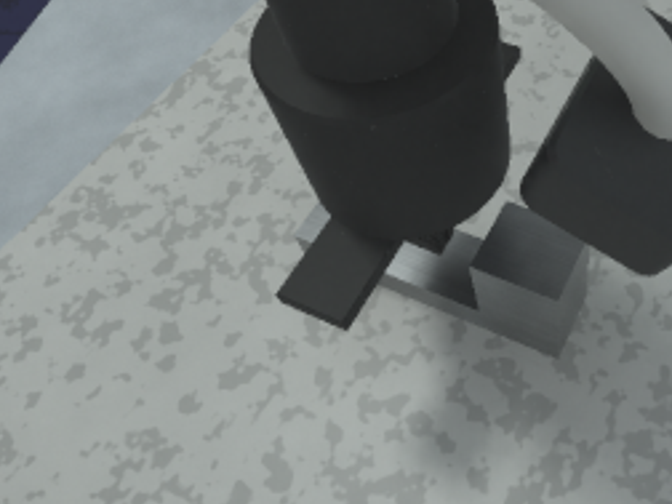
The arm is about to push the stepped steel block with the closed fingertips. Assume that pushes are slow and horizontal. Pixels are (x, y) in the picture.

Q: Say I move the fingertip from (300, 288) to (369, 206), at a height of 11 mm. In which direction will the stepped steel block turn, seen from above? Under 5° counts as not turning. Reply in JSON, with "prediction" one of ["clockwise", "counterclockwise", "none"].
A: {"prediction": "clockwise"}
